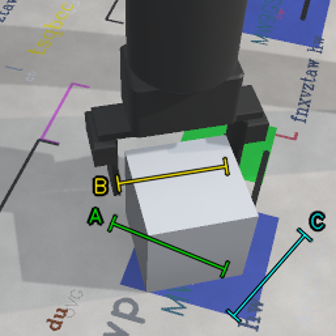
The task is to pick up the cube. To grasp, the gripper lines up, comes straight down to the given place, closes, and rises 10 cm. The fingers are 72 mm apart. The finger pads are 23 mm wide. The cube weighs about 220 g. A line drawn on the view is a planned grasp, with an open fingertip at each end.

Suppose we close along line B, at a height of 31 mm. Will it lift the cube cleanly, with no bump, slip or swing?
Yes.
